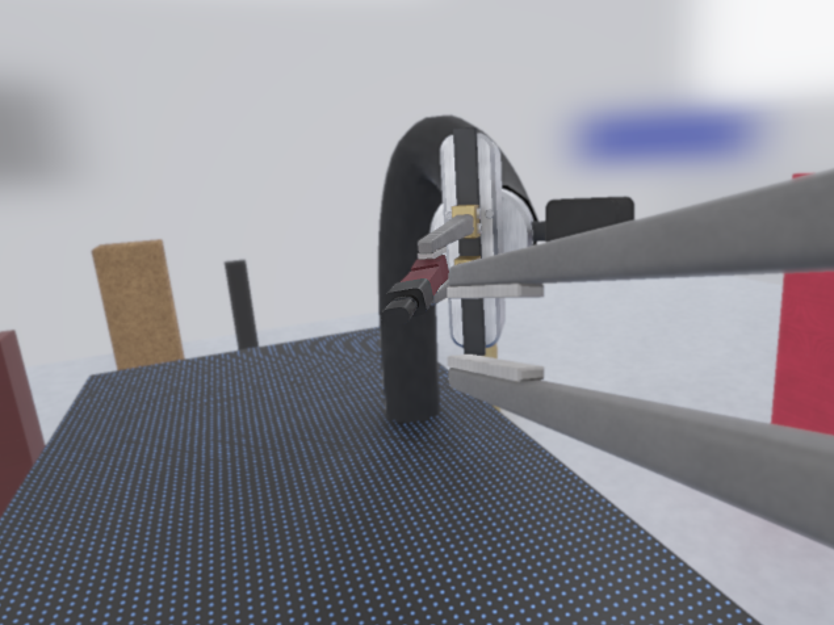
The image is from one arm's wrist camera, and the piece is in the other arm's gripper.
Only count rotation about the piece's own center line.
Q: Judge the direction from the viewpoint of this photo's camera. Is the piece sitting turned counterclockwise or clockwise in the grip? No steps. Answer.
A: Counterclockwise
